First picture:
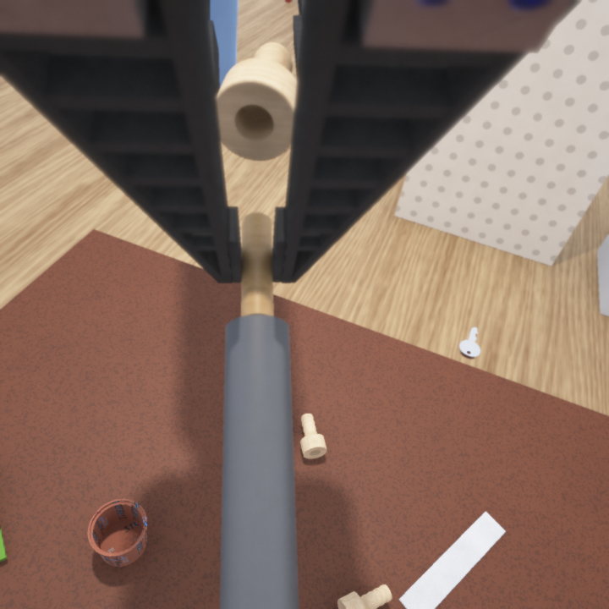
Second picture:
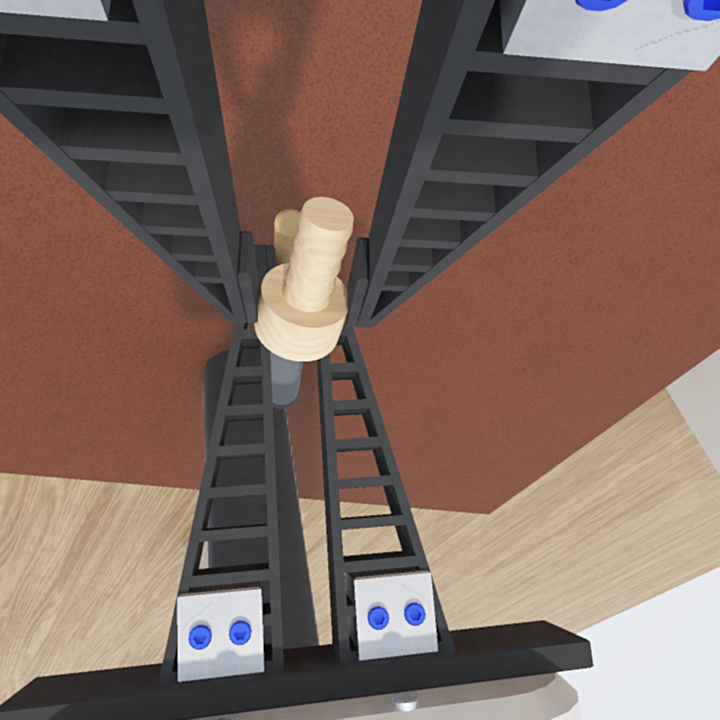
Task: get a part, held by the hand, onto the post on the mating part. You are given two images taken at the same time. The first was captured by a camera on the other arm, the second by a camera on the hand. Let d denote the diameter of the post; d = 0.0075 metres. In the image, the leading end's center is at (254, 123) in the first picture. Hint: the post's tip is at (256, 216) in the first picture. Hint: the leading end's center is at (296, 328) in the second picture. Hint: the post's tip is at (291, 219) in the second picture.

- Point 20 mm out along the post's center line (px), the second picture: (294, 163)
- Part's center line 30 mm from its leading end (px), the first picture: (273, 62)

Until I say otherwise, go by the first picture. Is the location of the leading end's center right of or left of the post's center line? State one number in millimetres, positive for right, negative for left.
-0.4

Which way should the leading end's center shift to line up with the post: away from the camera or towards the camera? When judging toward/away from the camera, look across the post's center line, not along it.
Away
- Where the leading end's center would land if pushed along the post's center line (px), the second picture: (296, 334)

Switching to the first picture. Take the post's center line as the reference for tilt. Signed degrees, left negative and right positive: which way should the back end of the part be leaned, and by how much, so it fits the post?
-9°
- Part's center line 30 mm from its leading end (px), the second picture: (327, 216)
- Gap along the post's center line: 3.0 mm

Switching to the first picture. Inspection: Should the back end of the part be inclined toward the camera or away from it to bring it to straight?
The back end should be inclined 17° toward the camera.

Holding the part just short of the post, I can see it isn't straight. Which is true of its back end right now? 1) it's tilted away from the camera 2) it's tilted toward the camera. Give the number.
1
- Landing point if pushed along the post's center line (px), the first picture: (254, 134)

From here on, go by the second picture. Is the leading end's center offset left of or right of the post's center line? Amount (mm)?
Right, 3.0 mm

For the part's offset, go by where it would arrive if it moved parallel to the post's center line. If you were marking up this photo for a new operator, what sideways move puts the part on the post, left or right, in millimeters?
Left, 3.0 mm

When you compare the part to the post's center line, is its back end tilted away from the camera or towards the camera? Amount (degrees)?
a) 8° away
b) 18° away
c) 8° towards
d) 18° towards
b
